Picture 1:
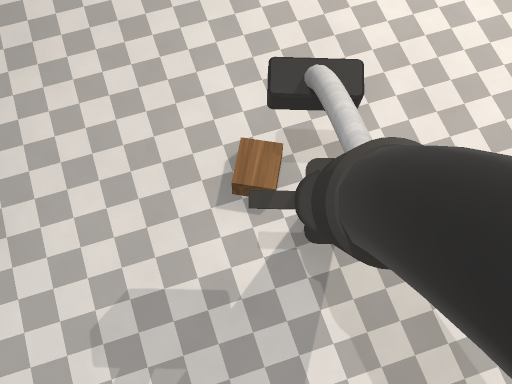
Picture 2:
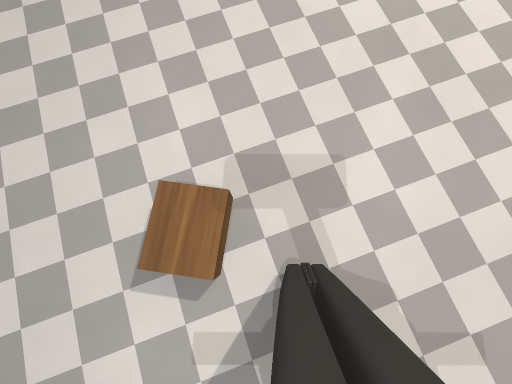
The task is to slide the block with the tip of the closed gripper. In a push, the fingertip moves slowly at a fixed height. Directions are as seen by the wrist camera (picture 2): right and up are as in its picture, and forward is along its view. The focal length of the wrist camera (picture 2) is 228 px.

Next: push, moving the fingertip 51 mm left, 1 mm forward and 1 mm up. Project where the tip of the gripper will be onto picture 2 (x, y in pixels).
(194, 274)

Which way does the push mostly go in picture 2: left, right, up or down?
left

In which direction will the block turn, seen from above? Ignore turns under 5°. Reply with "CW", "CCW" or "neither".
CW
